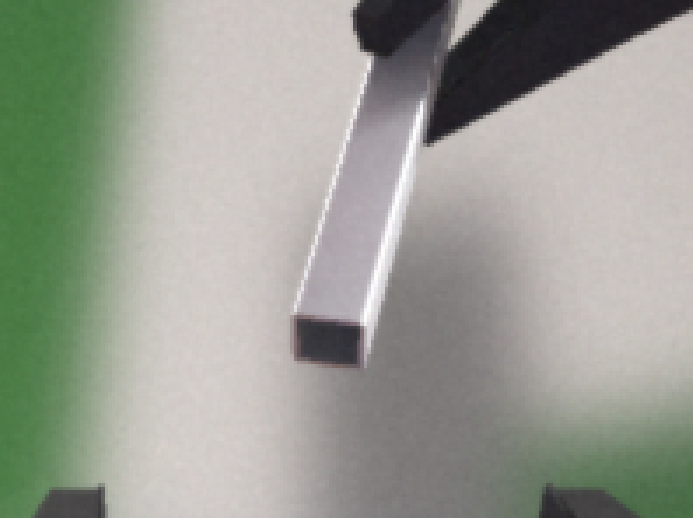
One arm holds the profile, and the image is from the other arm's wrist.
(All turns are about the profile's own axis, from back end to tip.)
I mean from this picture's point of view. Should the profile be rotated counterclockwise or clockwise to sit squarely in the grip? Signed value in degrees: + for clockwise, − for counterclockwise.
-20.6
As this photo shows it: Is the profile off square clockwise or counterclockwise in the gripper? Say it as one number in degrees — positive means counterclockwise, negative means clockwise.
-20.6
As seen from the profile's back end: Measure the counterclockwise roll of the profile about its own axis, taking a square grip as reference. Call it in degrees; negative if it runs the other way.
20.6
